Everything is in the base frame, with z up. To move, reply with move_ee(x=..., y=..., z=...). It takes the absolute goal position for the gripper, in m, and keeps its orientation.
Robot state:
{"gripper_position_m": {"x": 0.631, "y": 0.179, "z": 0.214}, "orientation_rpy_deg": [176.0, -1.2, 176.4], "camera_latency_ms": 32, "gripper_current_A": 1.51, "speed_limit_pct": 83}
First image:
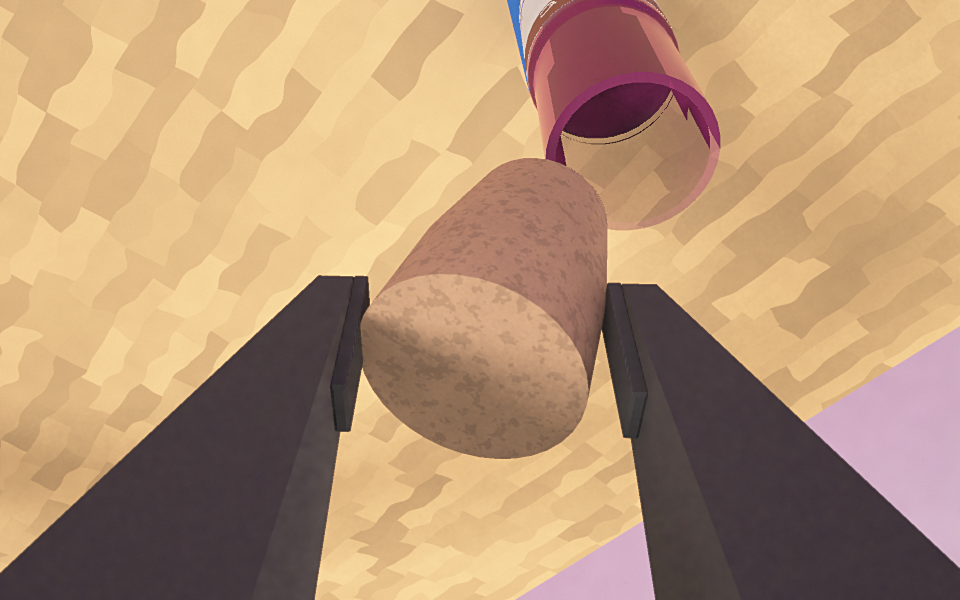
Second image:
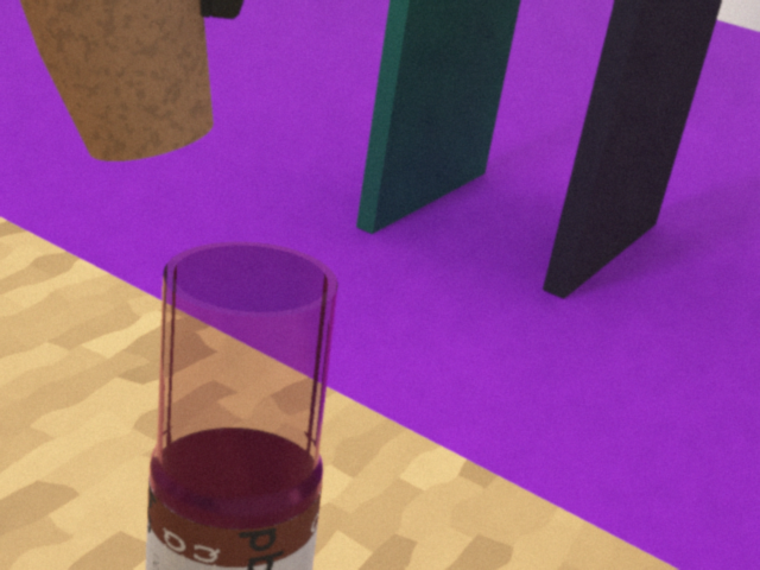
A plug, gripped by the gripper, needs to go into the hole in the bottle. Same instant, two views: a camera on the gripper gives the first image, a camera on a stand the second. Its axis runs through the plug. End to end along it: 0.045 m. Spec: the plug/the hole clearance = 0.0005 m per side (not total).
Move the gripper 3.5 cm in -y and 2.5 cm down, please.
move_ee(x=0.631, y=0.144, z=0.189)
